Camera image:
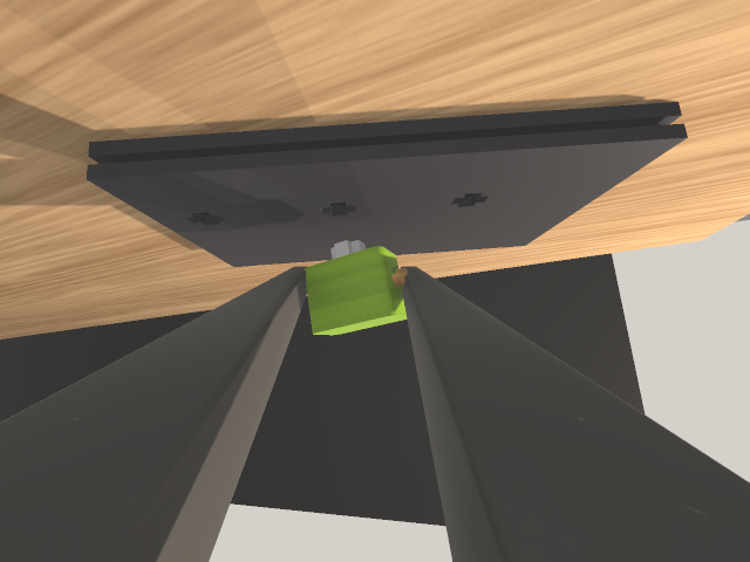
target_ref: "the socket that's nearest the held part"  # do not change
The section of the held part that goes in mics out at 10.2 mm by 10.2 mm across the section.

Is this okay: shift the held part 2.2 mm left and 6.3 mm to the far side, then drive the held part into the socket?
No. That move goes the wrong way. Swing the held part's rear end 6 deg left and 3 deg to the far side, pivoting on its tip. Turn it 23 deg clockwise, as seen from its rear end. Move the held part 2.2 mm left and 6.3 mm to the near side. Then slide it straight in.
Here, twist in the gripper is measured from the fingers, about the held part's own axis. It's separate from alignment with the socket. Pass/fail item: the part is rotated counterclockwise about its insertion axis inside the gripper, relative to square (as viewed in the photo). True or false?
True
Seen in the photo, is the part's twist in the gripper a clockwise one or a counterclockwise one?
It's a counterclockwise twist.
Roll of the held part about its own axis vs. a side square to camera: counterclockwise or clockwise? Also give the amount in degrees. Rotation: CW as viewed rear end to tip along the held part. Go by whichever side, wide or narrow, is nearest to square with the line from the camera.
23 deg counterclockwise
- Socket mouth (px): (338, 209)
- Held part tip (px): (347, 245)
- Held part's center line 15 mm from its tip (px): (355, 289)
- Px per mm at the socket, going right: 3.2
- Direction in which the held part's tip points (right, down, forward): [-0.17, -0.95, 0.25]
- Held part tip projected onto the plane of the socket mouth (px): (345, 216)
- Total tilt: 7 deg
